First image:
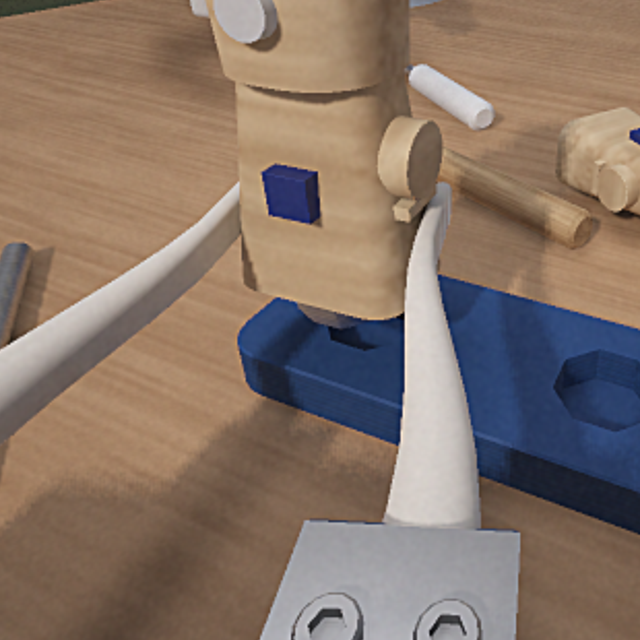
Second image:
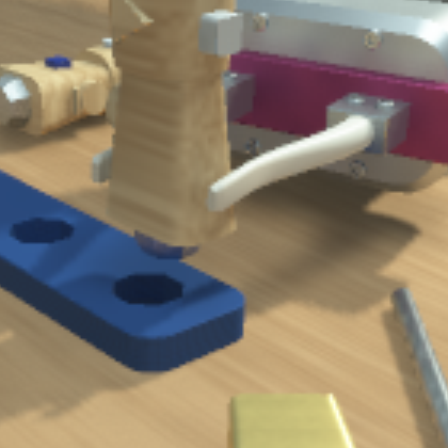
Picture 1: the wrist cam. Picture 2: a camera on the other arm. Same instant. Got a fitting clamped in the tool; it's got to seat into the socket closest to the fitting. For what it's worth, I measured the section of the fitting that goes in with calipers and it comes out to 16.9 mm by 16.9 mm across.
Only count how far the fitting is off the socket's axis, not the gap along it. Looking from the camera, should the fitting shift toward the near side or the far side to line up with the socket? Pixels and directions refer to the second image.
Near side

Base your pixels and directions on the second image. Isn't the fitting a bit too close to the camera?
No

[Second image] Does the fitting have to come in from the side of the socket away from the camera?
Yes

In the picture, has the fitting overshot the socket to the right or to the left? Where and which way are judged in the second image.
It has overshot to the right.

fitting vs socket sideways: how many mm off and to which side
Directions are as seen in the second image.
5.4 mm, right

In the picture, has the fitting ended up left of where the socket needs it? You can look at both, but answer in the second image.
No
